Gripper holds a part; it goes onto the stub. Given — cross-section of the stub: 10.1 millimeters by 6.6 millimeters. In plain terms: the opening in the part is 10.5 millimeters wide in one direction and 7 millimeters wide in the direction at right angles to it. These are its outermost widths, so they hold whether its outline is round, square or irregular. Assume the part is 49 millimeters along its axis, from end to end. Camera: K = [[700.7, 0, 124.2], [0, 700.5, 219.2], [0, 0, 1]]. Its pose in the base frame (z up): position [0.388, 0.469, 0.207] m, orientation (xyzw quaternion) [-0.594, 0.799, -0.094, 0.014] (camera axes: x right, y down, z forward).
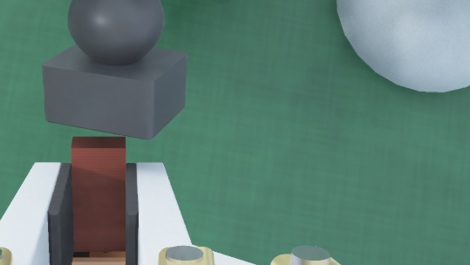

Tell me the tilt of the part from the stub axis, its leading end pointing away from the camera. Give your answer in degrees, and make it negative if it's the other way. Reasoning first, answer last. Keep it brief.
If it were straight, the part would be seen about 73° from end-on
It's seen about 68° from end-on
Its rear end leans 73 - 68 = 5° toward the camera, so its leading end points away from the camera
Answer: 5

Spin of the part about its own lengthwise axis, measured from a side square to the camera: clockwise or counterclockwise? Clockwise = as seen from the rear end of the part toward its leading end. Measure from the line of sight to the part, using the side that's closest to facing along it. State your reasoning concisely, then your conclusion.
Across its leading end, its midline runs from (65, 105) to (170, 123)
Square to the camera, that would run from (59, 114) to (173, 113)
So it's rolled about 25° clockwise
Answer: clockwise

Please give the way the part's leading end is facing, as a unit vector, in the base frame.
[-0.75, 0.17, -0.64]

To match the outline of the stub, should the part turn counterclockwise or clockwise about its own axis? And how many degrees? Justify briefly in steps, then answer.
Across its leading end, its midline runs from (65, 105) to (170, 123)
Matched to the stub, that would run from (59, 114) to (173, 113)
So it's rolled about 25° clockwise
Answer: counterclockwise, 25°

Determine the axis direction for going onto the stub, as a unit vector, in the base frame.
[-0.80, 0.19, -0.57]

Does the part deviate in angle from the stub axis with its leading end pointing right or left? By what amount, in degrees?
0°

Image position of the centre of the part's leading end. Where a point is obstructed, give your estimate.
(116, 113)

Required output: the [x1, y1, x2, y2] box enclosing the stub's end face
[70, 136, 125, 148]

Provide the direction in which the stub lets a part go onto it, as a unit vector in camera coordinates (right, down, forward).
[0.00, 0.90, 0.43]

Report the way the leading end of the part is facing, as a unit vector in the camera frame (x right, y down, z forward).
[0.00, 0.86, 0.51]

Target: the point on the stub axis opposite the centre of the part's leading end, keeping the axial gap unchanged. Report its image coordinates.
(98, 117)

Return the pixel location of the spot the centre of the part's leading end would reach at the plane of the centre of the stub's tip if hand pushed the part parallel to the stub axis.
(116, 138)

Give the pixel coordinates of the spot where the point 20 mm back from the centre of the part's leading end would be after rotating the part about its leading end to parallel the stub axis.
(115, 3)

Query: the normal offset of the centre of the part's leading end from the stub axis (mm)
3.9 mm

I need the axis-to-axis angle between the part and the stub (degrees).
5°
